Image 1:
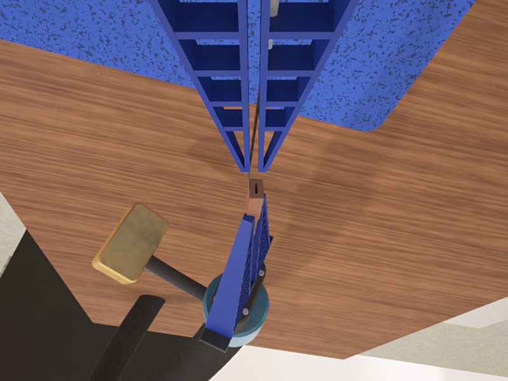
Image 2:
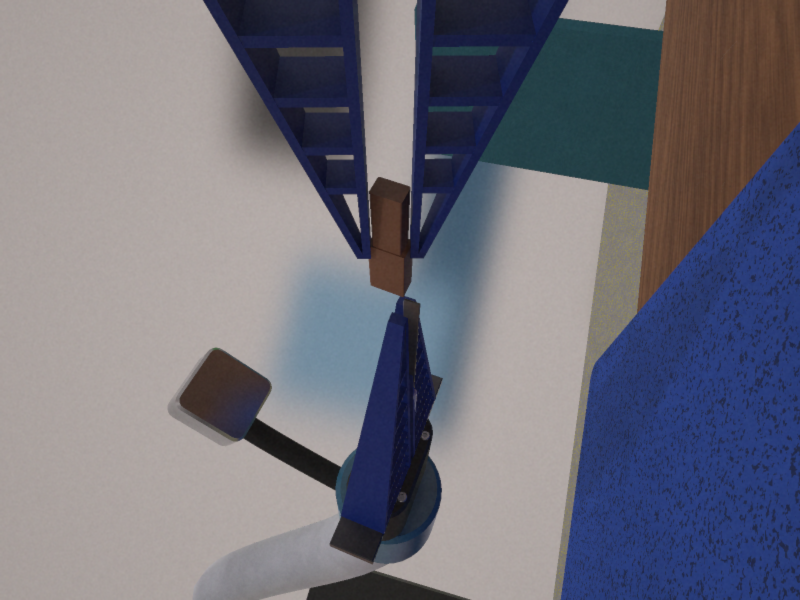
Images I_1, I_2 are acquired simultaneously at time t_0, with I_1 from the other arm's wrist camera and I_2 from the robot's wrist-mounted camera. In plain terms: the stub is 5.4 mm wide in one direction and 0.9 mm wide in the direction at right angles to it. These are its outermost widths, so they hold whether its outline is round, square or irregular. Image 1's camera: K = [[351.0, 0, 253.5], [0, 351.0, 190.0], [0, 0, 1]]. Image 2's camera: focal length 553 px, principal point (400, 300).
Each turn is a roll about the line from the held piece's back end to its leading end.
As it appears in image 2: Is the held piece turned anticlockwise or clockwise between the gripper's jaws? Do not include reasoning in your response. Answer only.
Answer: Clockwise
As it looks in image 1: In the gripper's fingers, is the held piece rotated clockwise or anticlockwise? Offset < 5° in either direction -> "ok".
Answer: Anticlockwise
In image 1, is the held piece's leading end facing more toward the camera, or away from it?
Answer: Toward
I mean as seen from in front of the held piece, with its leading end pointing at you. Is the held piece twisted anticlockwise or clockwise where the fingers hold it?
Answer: Anticlockwise
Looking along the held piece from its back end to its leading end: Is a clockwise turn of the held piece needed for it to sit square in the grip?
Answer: No
